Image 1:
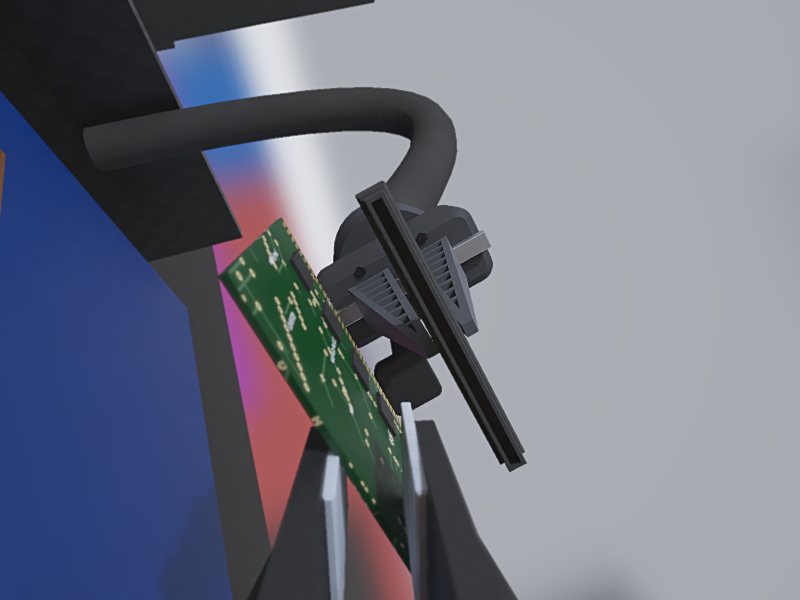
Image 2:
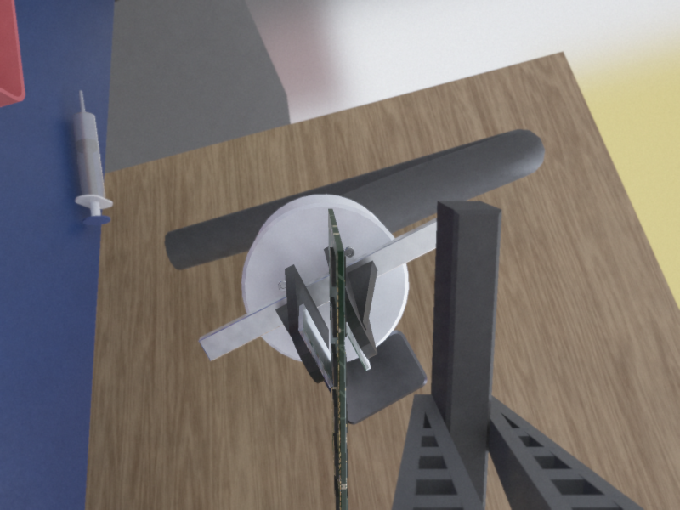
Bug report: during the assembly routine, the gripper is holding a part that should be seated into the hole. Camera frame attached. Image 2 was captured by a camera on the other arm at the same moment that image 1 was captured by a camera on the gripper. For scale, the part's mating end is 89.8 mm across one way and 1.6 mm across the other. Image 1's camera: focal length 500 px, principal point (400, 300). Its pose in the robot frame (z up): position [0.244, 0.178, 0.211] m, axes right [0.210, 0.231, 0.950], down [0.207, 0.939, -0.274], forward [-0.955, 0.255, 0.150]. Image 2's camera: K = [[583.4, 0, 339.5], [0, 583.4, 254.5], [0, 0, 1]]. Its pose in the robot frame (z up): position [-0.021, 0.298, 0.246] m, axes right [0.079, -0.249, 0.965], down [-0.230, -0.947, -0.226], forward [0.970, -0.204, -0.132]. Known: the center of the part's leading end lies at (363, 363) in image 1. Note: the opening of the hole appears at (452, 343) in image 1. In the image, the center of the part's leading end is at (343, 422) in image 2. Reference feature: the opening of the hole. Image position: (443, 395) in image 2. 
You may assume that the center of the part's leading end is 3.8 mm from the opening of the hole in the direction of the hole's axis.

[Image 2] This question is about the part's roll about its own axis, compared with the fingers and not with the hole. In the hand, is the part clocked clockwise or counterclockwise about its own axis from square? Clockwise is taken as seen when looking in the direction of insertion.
counterclockwise

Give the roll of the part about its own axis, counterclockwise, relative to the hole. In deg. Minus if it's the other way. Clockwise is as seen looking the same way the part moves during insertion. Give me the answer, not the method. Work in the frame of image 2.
-1

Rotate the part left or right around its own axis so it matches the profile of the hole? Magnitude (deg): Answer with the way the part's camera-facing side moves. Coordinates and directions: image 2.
1° right

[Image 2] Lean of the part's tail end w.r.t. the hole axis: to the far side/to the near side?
near side

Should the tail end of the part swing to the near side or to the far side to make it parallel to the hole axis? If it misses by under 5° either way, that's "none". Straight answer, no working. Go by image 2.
none

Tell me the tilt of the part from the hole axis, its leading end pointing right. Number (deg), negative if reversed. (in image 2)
0

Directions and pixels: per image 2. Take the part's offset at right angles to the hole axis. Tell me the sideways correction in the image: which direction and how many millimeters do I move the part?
Right, 25.8 mm

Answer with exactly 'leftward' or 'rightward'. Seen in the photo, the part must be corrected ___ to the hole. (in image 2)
rightward

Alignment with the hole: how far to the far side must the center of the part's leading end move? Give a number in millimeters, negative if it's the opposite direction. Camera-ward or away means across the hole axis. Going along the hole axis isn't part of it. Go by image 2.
-1.9
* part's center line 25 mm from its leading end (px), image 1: (366, 407)
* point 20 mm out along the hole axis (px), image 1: (467, 369)
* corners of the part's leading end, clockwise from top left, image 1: (280, 227), (286, 224), (431, 475), (427, 478)
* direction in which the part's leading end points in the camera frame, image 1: [-0.10, -0.28, 0.95]
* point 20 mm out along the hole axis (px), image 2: (427, 364)
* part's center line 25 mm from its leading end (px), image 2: (337, 378)
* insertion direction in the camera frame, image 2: [0.04, 0.20, -0.98]
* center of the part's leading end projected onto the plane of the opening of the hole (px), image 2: (343, 430)
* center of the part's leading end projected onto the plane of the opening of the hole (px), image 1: (362, 358)
